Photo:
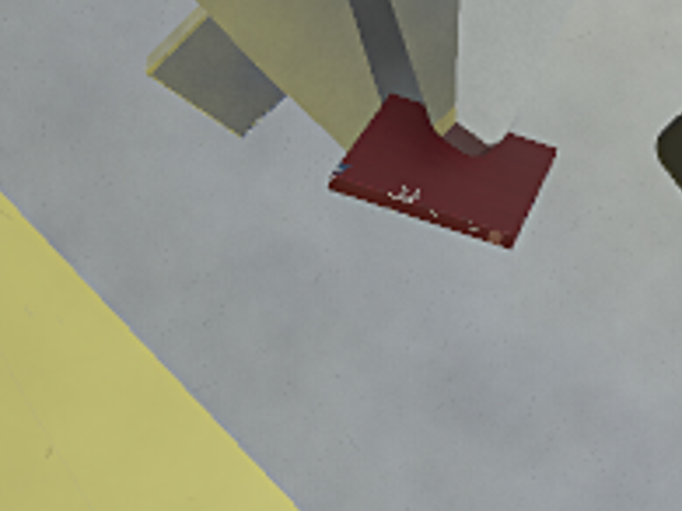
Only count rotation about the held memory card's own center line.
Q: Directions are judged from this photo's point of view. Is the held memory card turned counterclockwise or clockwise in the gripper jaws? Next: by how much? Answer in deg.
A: counterclockwise, 28°

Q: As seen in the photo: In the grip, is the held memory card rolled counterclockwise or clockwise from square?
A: counterclockwise
